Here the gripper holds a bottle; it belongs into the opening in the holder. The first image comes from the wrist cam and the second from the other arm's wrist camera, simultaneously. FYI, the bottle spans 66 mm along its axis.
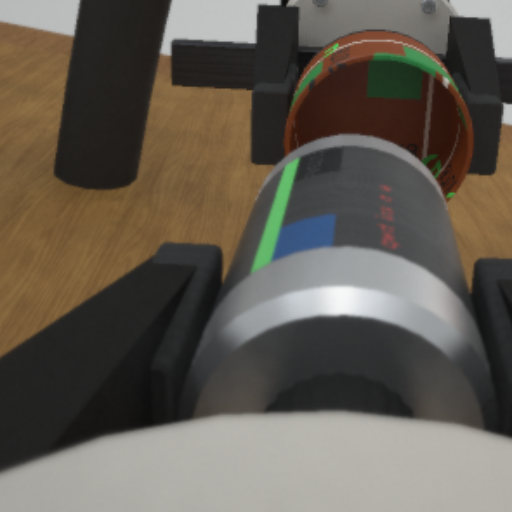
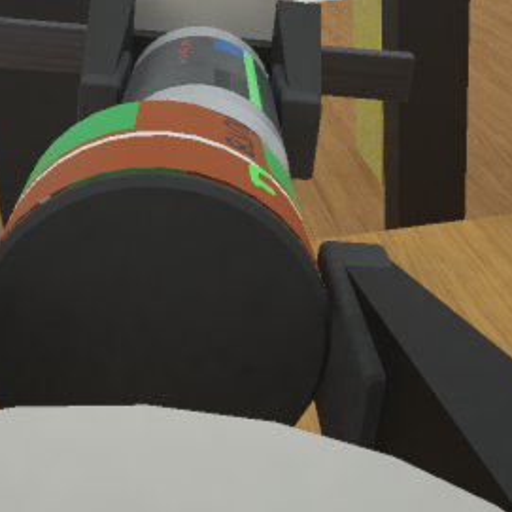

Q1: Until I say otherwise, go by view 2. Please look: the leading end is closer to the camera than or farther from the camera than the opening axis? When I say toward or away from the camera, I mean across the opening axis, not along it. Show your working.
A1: View 2: leading end at [195, 189], opening at [160, 232]
View 1: leading end at [351, 222], opening at [379, 146]
Let g be the gap along the axis, d the offset away from view 2's camera, and s the offset to the right in view 2
s ≈ 5.7 mm
In view 2 it looks 8.1 mm out along the axis: 0.48 g - 0.88 d + 0.05 s = 8.1
In view 1 it looks 13.6 mm out along the axis: 0.37 g + 0.91 d - 0.2 s = 13.6
Solving: g = 26.3 mm, d = 5.5 mm
Final answer: Farther
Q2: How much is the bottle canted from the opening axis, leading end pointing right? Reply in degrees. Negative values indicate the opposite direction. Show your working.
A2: Leading end at [195, 189]
50 mm back along its center line: [198, 98]
If it were straight, that would be at [193, 102]
The difference has a component of 5.5 px right
At about 3.96 px/mm, that's 5.5 / 3.96 = 1.4 mm
Its back end leans asin(1.4 / 50) = 2° that way, so its leading end points left
Final answer: -2
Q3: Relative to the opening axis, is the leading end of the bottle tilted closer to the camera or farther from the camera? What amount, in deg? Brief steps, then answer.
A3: Leading end at [195, 189]
50 mm back along its center line: [198, 98]
If it were straight, that would be at [193, 102]
The difference has a component of 4.8 px closer to the camera
At about 3.77 px/mm, that's 4.8 / 3.77 = 1.3 mm
Its back end leans asin(1.3 / 50) = 1° that way, so its leading end points farther from the camera
Final answer: 1° farther
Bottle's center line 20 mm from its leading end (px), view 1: [348, 278]
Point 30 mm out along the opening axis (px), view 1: [386, 206]
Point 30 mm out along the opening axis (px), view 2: [165, 153]
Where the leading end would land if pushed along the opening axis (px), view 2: [196, 265]
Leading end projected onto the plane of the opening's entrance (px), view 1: [351, 166]
